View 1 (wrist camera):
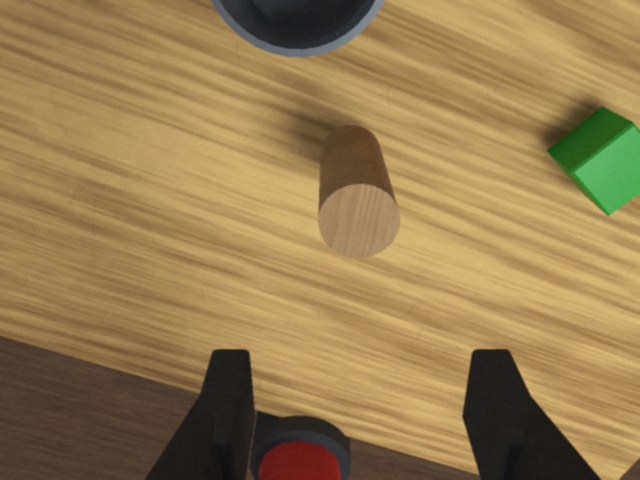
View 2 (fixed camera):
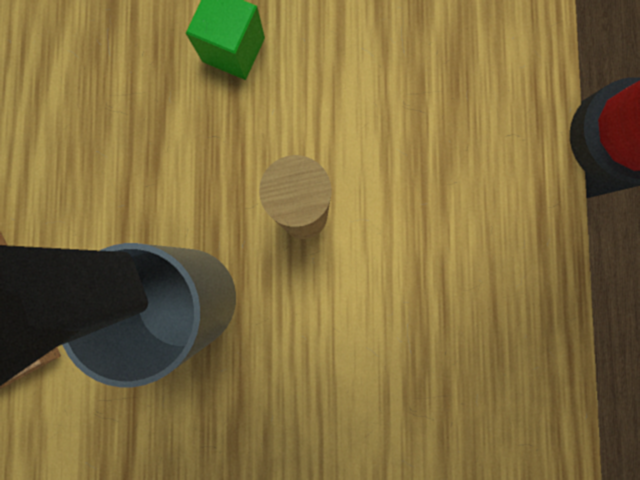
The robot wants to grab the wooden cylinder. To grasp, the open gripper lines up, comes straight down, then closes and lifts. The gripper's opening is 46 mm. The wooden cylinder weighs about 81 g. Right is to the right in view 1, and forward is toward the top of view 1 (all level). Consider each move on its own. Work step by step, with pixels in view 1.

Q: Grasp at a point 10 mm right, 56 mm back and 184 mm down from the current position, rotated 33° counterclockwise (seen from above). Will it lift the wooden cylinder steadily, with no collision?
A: Open fingertips: (322, 252) and (391, 211)
Their height above the table: 72 mm
Way in: a finger hits the wooden cylinder at (396, 234).
Answer: No.

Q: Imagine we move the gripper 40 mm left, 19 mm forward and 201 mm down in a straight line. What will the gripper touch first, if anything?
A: Path of the gripper's tip: (359, 384) to (264, 92)
Height above the table: 256 mm to 55 mm
Nothing is in the way.
Answer: Nothing

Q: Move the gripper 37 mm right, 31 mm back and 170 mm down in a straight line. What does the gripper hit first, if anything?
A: Path of the gripper's tip: (359, 384) to (409, 203)
Height above the table: 256 mm to 87 mm
After 158 mm, a finger hits the wooden cylinder at (359, 227).
Answer: The wooden cylinder
